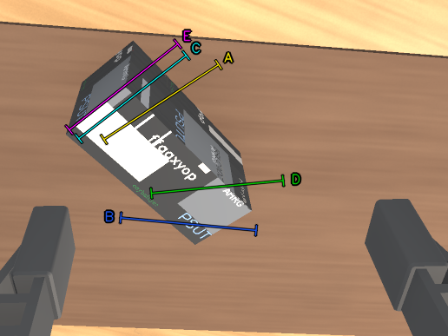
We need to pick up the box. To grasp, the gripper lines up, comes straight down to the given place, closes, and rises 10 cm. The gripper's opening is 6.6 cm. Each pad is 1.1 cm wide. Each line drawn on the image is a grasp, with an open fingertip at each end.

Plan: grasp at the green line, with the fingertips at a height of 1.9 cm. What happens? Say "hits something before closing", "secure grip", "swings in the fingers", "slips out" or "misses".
slips out
